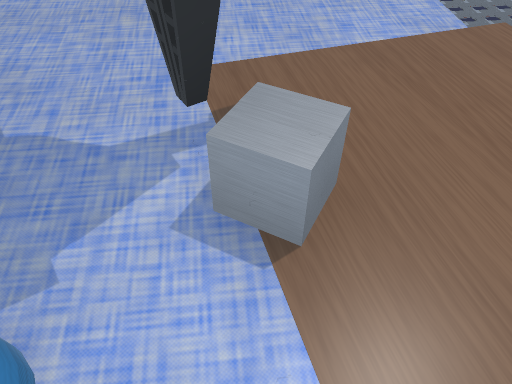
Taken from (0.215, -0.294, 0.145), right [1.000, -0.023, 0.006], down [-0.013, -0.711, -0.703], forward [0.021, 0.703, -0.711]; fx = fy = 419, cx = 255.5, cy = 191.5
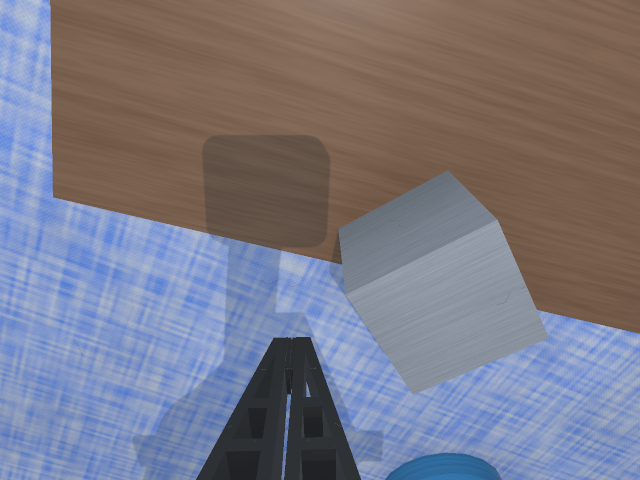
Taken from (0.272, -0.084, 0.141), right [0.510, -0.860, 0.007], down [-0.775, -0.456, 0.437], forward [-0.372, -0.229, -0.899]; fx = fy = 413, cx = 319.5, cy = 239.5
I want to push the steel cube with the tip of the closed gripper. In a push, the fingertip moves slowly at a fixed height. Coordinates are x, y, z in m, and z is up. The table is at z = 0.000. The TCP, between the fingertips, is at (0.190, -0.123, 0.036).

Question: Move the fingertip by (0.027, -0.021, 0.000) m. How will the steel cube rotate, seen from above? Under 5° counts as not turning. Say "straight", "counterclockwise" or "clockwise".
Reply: straight

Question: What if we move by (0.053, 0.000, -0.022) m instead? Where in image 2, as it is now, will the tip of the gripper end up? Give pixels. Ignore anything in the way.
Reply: (375, 193)

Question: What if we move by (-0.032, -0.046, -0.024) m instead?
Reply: (352, 404)

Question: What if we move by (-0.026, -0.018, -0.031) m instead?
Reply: (305, 357)

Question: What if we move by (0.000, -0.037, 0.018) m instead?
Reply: (394, 436)
